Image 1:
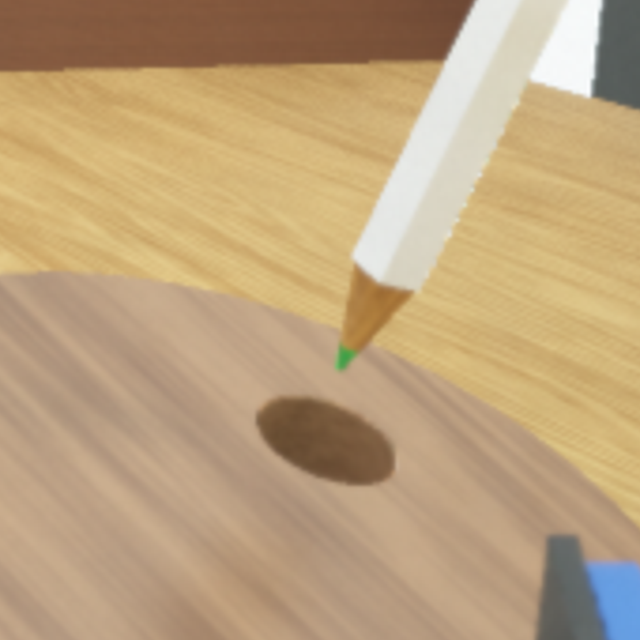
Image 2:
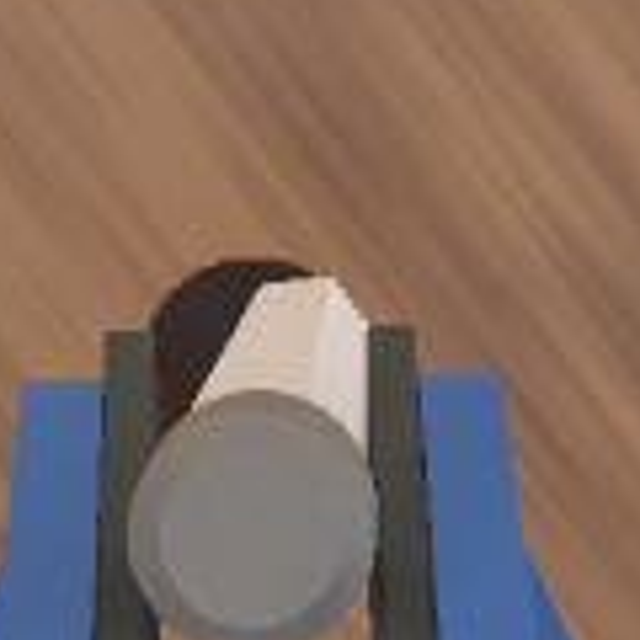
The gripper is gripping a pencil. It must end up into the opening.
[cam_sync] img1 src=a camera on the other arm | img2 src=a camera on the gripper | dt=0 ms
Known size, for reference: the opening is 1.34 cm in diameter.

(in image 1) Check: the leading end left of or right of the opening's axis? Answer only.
Left
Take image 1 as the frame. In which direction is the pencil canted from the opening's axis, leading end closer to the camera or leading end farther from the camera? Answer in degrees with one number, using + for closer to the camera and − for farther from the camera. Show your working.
If it were straight, the pencil would be seen about 61° from end-on
It's seen about 60° from end-on
Its tail end leans 61 - 60 = 1° closer to the camera, so its leading end points farther from the camera
Answer: -1
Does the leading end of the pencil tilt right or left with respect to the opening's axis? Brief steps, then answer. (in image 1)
Leading end at [339, 368]
30 mm back along its center line: [485, 75]
If it were straight, that would be at [464, 62]
The difference has a component of 25.2 px right
At about 12.51 px/mm, that's 25.2 / 12.51 = 2.0 mm
Its tail end leans asin(2.0 / 30) = 4° that way, so its leading end points left
Answer: Left
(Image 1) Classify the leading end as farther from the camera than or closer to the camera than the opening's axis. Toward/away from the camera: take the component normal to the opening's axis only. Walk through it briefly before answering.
Leading end at [339, 368], opening at [327, 439]
Gap along the axis ≈ 9.5 mm
Pushed straight in, it lands at [303, 455]
Its miss has a component of 24.3 px closer to the camera
Scale that way ≈ 5.64 px/mm
Offset = 24.3 / 5.64 = 4.3 mm
Answer: Closer
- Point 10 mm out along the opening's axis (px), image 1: [365, 348]
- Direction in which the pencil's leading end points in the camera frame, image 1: [-0.33, 0.71, 0.62]
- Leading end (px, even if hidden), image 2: [307, 327]
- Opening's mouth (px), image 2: [253, 372]
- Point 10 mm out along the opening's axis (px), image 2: [258, 394]
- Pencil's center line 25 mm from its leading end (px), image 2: [298, 359]
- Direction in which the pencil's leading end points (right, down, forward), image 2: [0.03, -0.10, 0.99]
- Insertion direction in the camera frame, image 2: [-0.03, -0.15, 0.99]
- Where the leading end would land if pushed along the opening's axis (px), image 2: [300, 309]
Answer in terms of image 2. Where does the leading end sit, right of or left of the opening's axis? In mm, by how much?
2.7 mm right
